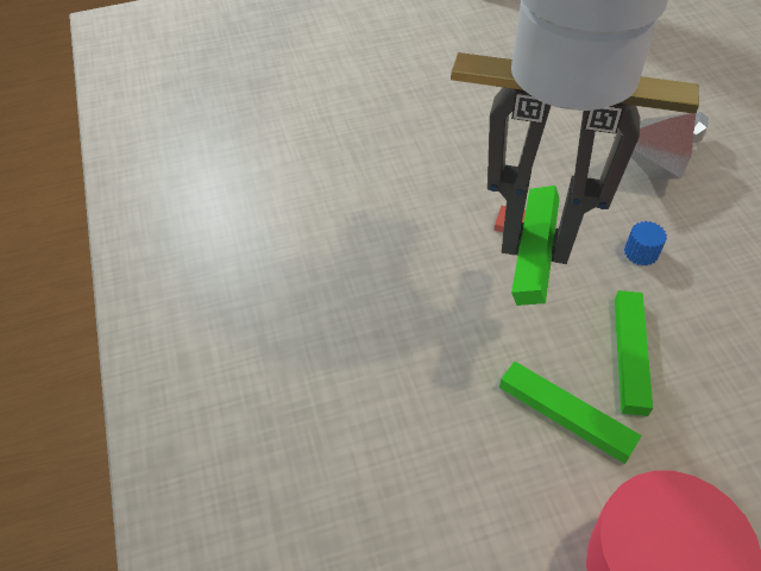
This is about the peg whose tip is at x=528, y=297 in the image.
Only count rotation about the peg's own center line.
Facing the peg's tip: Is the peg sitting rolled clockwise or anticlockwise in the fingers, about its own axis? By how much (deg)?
23° anticlockwise
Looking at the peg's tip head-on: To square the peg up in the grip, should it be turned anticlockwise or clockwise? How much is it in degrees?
23° clockwise
